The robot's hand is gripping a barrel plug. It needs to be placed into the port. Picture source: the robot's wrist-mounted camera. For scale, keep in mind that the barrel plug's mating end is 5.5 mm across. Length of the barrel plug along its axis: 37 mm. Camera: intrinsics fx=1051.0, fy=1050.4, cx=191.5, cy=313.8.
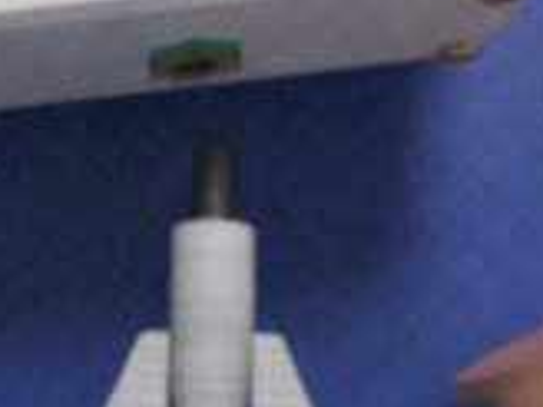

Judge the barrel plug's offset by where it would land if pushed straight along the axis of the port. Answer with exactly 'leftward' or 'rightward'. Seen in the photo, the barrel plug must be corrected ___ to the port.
leftward
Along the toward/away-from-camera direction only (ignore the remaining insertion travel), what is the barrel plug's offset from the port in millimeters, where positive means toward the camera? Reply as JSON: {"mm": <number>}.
{"mm": -8}
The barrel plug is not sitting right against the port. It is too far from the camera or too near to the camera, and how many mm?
Too far from the camera, by 8 mm.
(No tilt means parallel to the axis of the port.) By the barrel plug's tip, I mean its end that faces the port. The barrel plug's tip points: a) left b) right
b
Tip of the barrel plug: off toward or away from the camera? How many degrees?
Away, 8°
